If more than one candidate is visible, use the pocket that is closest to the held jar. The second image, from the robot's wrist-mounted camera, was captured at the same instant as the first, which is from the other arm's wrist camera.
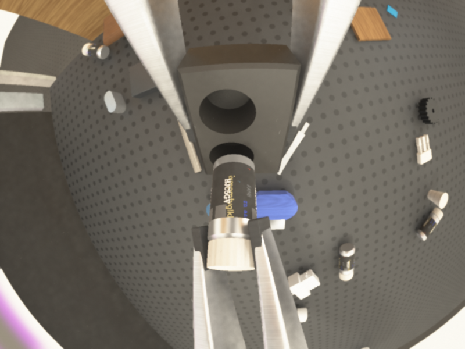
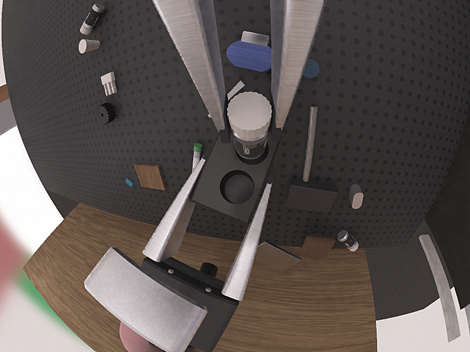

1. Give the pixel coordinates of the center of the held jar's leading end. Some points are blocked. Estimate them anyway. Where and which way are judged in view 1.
(234, 164)
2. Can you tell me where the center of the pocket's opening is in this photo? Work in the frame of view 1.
(231, 157)
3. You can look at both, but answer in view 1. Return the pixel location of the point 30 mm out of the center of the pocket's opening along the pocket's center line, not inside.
(230, 203)
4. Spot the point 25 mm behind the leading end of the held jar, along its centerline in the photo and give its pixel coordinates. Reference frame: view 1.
(233, 203)
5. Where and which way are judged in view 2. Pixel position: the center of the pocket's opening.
(252, 148)
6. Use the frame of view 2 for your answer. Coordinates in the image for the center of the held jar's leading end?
(250, 145)
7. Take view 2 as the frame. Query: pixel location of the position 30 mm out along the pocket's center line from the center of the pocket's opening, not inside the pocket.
(251, 135)
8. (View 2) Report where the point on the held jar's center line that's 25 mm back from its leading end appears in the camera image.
(250, 133)
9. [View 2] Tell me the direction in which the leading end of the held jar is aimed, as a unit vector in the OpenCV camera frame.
[0.09, 0.17, 0.98]
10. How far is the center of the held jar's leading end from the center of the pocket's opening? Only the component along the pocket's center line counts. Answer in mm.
5.0 mm
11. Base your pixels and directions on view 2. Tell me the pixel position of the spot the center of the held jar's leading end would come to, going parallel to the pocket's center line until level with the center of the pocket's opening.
(250, 147)
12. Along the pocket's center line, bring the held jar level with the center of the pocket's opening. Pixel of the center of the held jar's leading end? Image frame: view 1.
(234, 158)
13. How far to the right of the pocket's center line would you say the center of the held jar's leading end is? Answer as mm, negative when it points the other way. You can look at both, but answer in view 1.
1.6
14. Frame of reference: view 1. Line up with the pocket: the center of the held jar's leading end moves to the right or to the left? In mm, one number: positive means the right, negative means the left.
-1.6
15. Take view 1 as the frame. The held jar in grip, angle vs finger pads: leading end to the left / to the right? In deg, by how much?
0°
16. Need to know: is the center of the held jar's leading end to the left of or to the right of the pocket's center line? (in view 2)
left
